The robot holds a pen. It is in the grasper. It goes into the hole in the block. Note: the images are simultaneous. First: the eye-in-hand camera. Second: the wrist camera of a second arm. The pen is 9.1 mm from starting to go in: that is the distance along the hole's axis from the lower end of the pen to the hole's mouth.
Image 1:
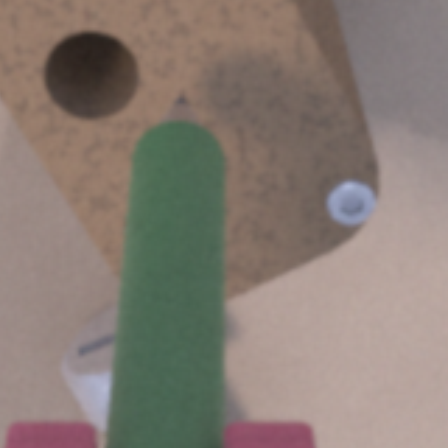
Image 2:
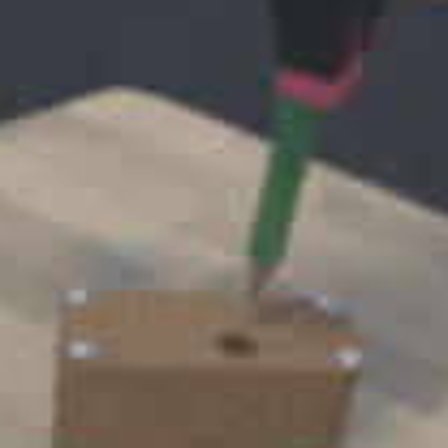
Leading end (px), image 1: (181, 100)
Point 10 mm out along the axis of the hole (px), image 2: (242, 313)
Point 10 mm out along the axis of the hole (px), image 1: (88, 109)
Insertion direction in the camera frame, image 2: [-0.12, 0.83, 0.54]
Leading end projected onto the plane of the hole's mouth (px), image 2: (248, 325)
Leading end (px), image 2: (253, 298)
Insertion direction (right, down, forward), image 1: [0.00, -0.45, 0.89]
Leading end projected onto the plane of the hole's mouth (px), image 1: (180, 71)
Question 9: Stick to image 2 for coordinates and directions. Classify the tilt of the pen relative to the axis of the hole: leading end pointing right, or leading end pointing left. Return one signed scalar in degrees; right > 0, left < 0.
-4
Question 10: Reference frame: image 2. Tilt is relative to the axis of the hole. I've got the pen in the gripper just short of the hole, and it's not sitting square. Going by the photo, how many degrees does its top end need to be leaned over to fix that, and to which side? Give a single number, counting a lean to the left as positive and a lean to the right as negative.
4°
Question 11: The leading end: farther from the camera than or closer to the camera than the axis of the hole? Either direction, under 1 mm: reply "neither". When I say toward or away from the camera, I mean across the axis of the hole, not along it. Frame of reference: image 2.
Farther
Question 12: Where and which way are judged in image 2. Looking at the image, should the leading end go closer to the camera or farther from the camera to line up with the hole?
Closer
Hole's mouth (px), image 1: (91, 75)
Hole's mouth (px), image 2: (237, 345)
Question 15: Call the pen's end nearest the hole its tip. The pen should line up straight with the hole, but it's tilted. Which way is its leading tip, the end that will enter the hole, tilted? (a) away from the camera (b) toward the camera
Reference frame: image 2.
a
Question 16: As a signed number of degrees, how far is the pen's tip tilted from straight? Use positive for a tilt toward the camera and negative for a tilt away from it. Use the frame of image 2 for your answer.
-3°
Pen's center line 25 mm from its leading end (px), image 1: (175, 213)
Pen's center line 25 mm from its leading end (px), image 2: (273, 221)
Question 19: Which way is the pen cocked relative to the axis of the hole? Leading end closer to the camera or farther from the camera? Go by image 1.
Closer
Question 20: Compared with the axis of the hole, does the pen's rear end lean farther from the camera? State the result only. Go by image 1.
Yes
